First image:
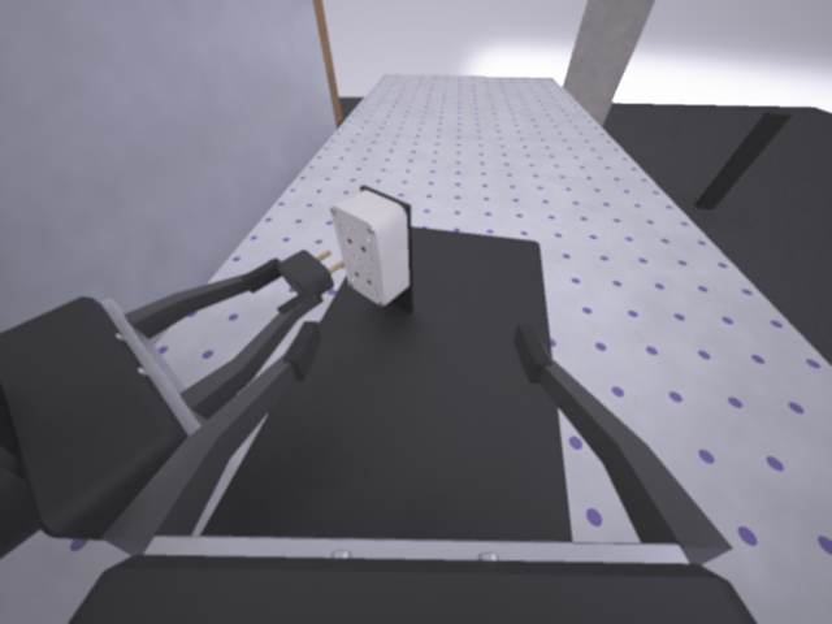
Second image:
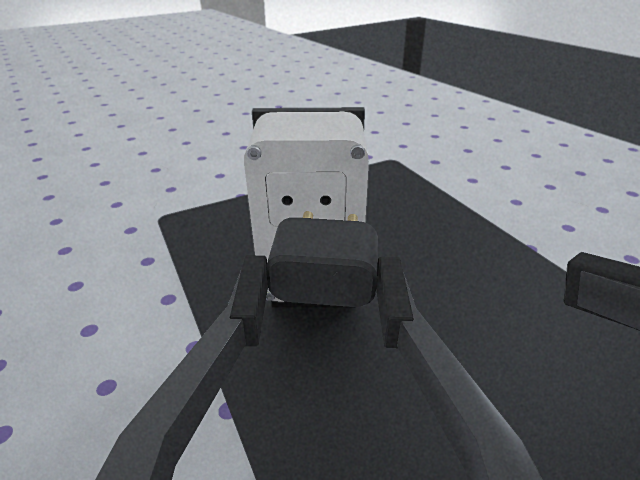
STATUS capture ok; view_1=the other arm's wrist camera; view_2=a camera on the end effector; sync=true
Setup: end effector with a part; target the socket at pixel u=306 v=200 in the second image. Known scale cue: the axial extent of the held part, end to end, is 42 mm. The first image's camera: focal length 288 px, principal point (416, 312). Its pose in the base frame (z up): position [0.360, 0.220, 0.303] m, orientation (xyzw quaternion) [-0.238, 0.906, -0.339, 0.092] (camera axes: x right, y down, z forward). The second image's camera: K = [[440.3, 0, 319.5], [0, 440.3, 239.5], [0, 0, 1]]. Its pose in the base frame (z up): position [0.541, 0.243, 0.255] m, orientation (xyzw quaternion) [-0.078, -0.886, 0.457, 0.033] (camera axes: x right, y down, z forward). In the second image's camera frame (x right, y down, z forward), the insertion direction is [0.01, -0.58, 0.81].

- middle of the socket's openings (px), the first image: (356, 245)
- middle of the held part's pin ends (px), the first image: (336, 257)
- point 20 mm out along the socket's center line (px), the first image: (339, 255)
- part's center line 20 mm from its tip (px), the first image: (316, 269)
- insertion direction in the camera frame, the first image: [0.64, -0.58, 0.50]
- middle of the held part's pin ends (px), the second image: (330, 215)
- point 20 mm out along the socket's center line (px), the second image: (304, 222)
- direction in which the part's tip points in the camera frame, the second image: [0.10, -0.62, 0.77]
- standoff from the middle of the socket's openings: 30.1 mm
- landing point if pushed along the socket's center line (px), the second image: (330, 182)
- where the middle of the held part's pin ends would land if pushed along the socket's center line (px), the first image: (363, 240)
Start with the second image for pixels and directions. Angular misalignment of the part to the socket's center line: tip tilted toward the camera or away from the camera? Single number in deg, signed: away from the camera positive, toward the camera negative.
-4
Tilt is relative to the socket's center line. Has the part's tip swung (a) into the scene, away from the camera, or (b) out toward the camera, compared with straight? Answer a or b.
b
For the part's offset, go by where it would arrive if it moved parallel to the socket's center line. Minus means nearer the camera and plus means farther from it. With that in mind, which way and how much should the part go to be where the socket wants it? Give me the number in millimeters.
+10.5 mm
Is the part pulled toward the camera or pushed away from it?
pulled
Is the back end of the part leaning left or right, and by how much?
Left, 5°
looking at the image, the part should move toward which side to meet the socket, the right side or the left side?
the left side
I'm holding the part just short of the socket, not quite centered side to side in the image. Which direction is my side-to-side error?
Rightward.
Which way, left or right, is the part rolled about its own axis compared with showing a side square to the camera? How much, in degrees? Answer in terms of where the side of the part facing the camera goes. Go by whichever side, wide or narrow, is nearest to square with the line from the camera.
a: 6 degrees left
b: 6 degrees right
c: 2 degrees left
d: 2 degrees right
a
